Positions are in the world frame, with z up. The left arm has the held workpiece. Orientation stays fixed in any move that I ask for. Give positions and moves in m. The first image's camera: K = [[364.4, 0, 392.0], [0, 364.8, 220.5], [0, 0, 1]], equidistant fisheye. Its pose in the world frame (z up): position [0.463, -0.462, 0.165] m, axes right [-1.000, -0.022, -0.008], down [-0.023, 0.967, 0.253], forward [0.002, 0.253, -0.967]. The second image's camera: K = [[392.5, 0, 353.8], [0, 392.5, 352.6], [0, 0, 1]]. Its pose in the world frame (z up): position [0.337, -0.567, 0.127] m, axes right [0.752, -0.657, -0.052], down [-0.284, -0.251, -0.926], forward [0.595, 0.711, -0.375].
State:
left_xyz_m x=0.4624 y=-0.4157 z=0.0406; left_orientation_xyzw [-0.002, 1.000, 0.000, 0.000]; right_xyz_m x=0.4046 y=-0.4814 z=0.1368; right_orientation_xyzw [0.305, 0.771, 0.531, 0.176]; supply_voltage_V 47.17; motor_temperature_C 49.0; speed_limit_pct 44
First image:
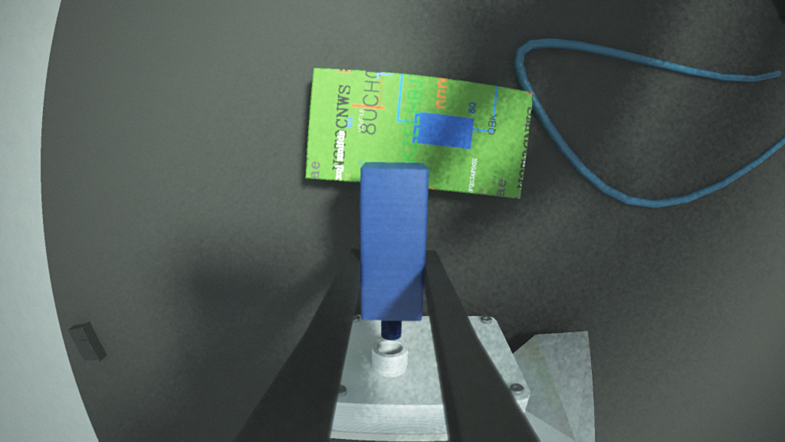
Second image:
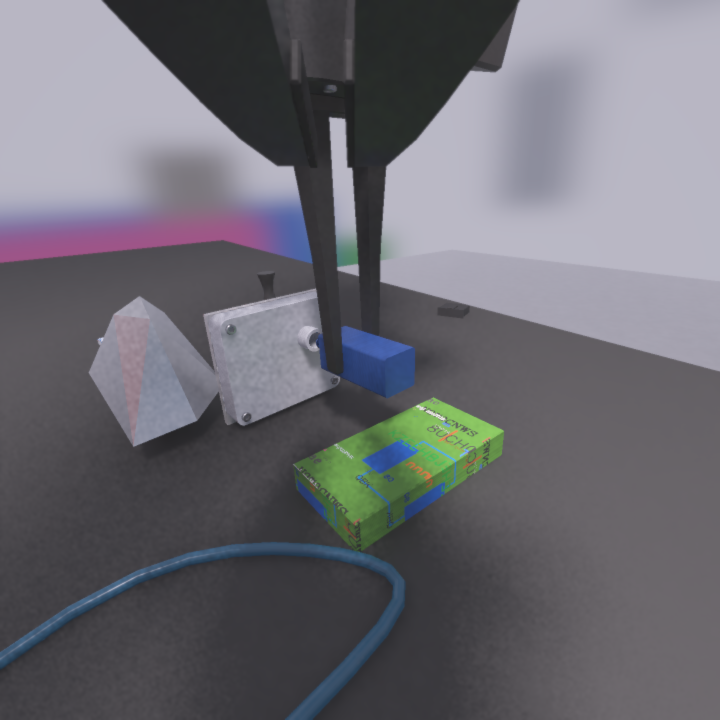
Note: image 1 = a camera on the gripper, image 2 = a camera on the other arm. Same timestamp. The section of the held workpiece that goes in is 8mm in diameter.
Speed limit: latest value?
44%

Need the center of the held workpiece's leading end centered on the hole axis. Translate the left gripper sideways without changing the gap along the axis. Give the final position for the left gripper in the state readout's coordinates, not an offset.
x=0.4627 y=-0.4157 z=0.0404
